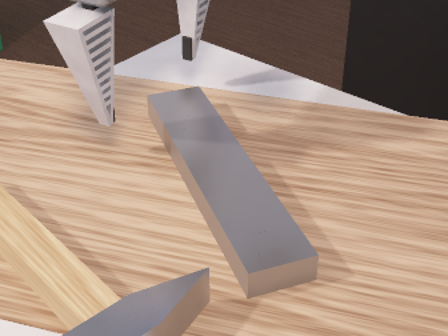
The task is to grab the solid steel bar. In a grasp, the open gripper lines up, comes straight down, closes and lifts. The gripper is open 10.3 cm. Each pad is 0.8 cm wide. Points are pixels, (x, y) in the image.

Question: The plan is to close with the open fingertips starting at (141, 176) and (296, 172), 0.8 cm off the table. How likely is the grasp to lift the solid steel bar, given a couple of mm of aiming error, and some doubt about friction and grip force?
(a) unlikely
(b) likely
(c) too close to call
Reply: c
